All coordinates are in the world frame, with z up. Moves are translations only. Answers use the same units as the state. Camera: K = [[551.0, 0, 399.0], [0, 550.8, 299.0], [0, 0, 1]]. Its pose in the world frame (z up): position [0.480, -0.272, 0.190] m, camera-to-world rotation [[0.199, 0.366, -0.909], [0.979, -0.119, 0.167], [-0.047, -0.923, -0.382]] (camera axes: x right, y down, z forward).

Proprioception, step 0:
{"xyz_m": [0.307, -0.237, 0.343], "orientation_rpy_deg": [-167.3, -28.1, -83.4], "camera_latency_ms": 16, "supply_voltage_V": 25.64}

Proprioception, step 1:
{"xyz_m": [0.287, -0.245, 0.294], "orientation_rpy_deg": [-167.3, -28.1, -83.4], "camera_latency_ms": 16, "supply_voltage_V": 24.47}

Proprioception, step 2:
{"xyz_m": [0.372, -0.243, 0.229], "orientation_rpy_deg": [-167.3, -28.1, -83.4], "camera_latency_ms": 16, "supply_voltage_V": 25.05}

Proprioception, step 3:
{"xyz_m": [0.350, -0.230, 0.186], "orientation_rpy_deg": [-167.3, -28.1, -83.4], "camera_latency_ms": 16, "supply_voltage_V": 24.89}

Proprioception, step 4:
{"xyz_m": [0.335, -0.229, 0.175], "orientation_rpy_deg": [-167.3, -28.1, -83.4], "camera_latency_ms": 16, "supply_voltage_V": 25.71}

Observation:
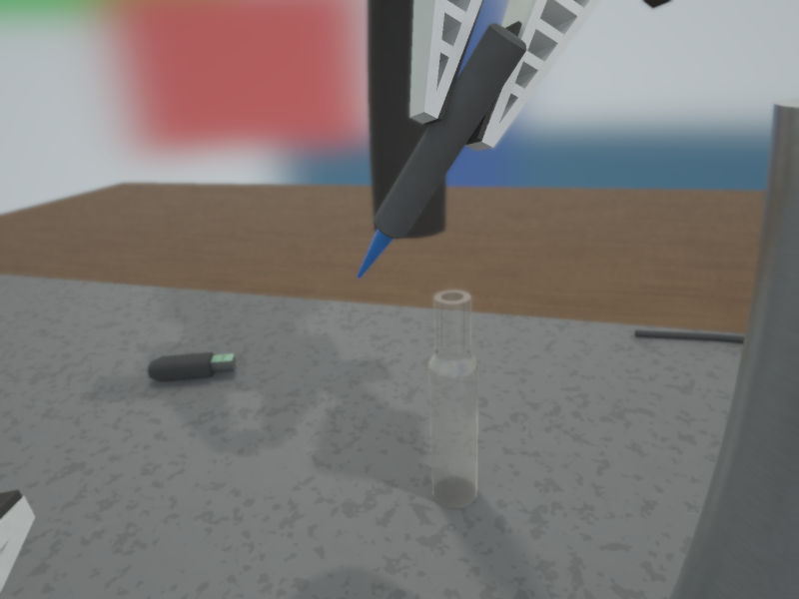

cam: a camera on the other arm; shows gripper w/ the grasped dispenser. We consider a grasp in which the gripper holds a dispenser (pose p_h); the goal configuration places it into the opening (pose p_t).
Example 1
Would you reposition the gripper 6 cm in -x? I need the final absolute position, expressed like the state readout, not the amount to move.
[0.275, -0.229, 0.175]

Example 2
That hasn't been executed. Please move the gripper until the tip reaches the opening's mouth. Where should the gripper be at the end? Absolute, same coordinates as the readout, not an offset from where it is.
[0.336, -0.199, 0.165]

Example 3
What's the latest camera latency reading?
16 ms
